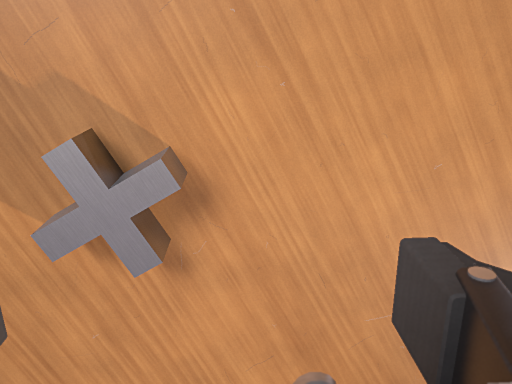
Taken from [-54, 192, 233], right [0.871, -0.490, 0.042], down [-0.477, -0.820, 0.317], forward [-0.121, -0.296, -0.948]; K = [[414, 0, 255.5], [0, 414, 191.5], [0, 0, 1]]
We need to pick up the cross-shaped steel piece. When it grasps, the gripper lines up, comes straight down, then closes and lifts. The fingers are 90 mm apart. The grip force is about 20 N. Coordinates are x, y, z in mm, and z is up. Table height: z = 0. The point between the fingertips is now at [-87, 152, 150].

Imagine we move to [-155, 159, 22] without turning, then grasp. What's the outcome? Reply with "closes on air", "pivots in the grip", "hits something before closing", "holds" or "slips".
holds

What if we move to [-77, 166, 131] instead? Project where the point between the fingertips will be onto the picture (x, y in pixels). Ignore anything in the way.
[211, 191]

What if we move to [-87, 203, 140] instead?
[79, 88]

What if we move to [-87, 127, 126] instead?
[251, 308]

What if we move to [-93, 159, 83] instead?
[194, 186]

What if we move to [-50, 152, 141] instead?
[338, 196]

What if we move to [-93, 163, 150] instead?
[154, 263]
